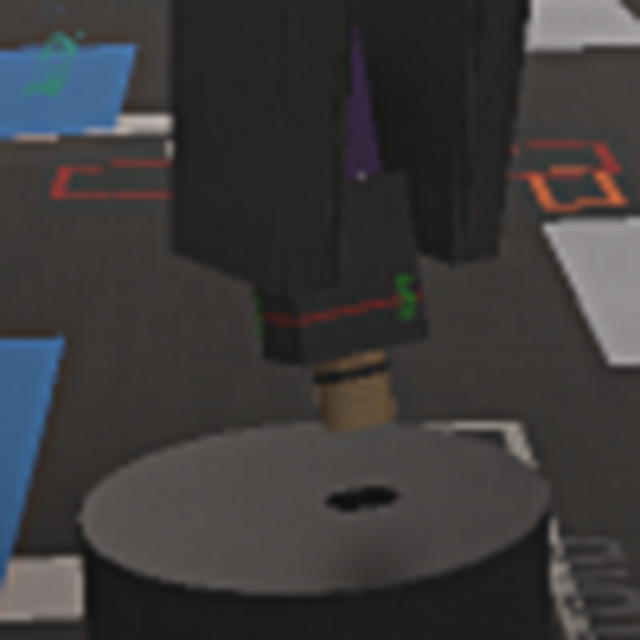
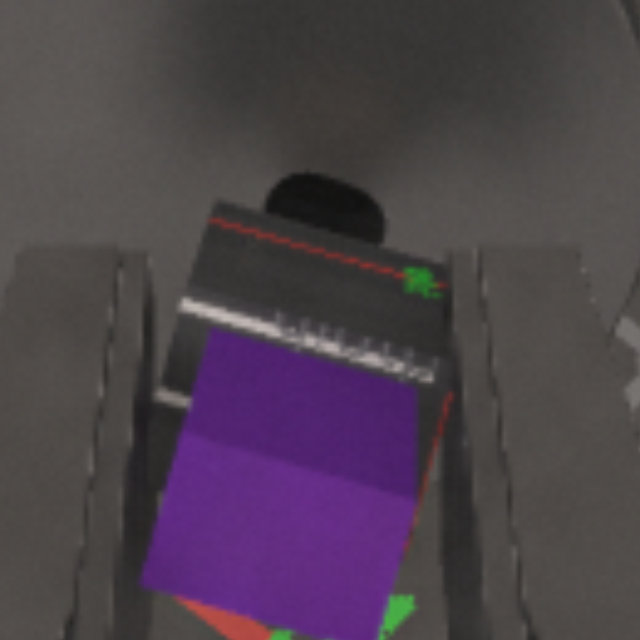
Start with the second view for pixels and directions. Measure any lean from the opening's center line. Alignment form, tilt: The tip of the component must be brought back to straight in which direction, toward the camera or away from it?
The tip must be brought back 12° toward the camera.
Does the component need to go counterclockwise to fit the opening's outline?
No
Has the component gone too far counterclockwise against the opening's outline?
Yes
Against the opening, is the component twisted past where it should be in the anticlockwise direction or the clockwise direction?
anticlockwise
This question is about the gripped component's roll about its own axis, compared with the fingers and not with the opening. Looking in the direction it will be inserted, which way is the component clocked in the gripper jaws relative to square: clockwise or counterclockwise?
Clockwise
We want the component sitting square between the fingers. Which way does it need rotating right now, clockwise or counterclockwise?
It needs rotating counterclockwise, by 15°.
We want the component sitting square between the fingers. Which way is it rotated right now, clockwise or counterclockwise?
Right now it's rotated clockwise, by 15°.
